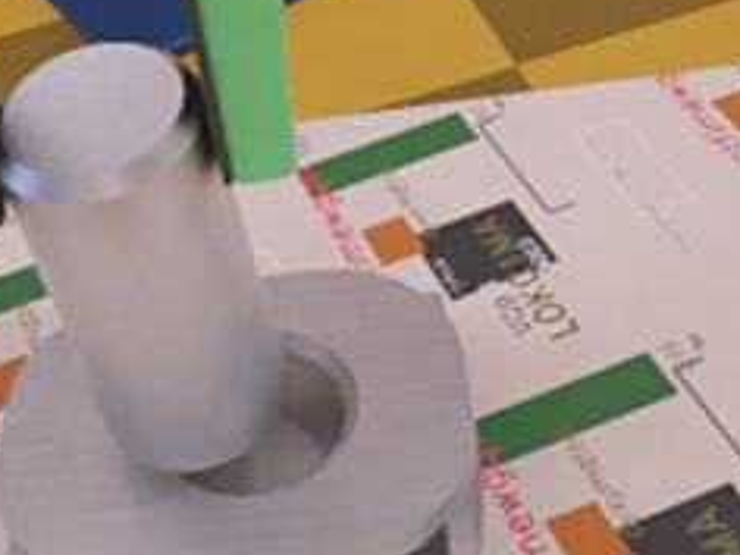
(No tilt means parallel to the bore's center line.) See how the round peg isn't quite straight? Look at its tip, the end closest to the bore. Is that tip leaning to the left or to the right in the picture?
Right
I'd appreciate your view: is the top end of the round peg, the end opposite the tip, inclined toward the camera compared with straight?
Yes
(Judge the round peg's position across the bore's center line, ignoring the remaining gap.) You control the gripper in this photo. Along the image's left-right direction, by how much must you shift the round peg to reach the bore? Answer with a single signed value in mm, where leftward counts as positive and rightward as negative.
-6.0 mm
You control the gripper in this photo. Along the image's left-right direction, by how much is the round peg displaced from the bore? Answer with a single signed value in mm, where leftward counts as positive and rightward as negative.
+6.0 mm
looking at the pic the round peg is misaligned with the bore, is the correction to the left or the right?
to the right
